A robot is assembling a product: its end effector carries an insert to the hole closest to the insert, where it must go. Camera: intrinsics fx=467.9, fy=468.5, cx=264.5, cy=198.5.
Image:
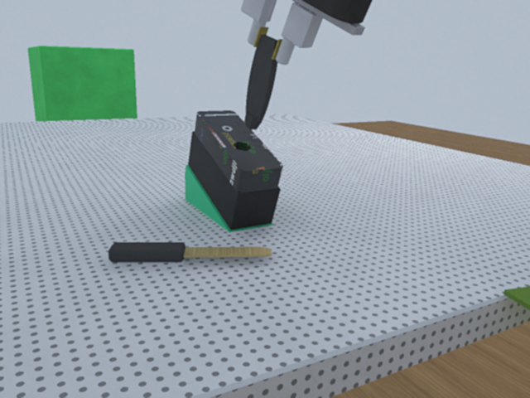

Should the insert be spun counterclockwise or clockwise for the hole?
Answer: Clockwise
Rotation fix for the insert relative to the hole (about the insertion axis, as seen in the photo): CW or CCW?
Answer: CW
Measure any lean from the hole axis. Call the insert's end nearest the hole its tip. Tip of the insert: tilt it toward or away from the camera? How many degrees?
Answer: Away, 3°
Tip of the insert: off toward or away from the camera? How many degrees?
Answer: Toward, 3°
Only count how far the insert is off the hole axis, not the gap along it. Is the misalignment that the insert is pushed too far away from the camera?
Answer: No
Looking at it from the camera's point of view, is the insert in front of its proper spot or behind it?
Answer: front
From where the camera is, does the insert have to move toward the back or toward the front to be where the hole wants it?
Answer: back
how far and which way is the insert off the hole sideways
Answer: 5 mm right
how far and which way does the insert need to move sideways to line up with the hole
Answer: 5 mm left
